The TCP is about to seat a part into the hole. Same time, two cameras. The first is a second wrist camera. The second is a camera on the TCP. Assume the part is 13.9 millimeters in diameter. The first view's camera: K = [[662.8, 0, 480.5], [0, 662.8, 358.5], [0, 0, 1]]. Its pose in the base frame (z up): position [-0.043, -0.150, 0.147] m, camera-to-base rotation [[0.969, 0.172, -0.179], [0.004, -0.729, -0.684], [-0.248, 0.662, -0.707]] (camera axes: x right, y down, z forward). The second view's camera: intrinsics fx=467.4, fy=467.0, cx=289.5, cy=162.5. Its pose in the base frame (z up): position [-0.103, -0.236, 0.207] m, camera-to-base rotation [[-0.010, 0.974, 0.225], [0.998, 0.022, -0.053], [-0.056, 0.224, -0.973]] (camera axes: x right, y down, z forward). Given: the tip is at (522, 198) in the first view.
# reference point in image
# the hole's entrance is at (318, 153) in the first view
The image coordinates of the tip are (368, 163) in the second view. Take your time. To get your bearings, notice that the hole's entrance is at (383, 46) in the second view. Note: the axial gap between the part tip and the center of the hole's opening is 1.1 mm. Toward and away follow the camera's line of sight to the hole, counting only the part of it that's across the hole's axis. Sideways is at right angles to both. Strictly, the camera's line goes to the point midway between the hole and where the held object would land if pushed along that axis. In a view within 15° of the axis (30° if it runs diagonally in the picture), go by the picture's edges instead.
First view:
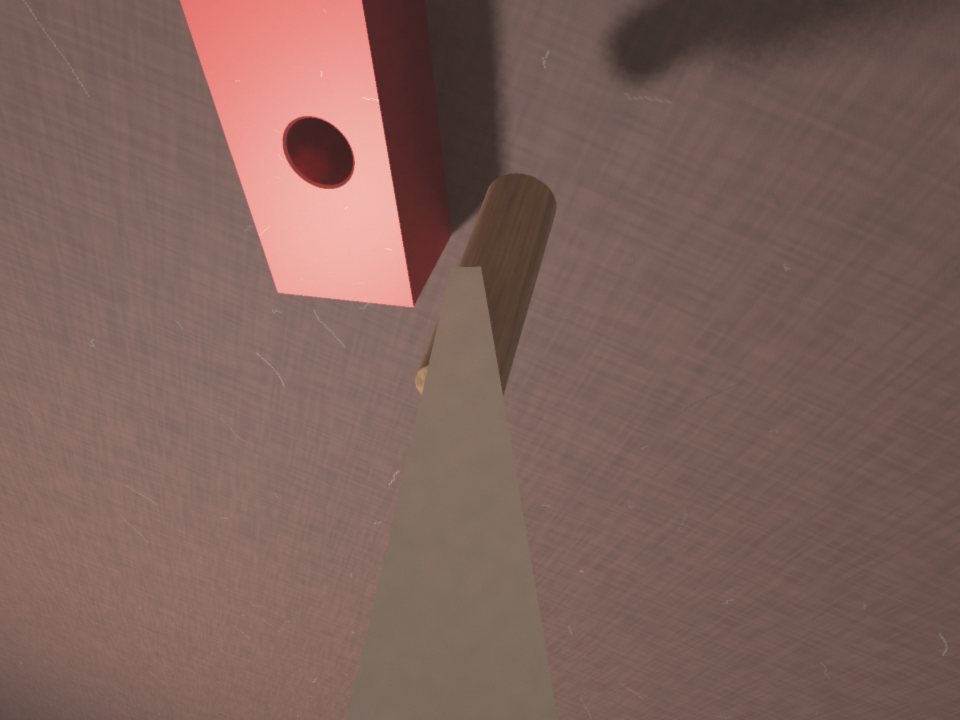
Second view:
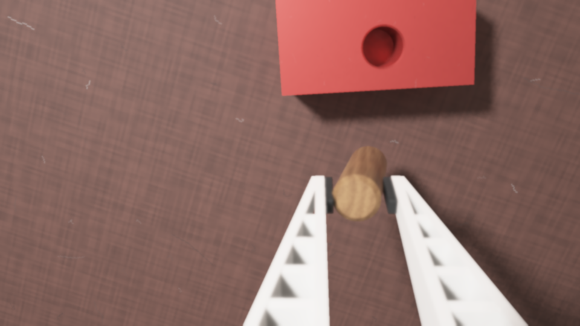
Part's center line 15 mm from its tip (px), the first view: (504, 251)
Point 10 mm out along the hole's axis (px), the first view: (296, 176)
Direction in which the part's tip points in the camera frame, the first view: [0.25, -0.78, 0.57]
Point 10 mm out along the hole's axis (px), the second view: (387, 46)
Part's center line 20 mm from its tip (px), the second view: (364, 176)
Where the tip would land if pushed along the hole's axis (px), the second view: (368, 162)
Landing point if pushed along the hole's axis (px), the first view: (523, 195)
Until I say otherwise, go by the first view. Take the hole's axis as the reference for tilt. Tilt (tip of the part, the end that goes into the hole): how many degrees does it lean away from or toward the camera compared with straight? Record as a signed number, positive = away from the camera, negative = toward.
-9°
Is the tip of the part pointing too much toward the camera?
Yes
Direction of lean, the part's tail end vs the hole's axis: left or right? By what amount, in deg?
5° right
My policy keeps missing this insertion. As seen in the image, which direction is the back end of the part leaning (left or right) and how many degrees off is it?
Right, 5 degrees
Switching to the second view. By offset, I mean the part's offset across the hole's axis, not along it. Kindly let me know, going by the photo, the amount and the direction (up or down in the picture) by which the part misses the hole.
Down, 42.9 mm
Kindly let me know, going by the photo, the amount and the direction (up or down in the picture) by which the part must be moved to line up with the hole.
Up, 42.9 mm
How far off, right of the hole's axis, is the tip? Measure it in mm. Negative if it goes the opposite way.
-3.8
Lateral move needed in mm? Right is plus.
3.8 mm
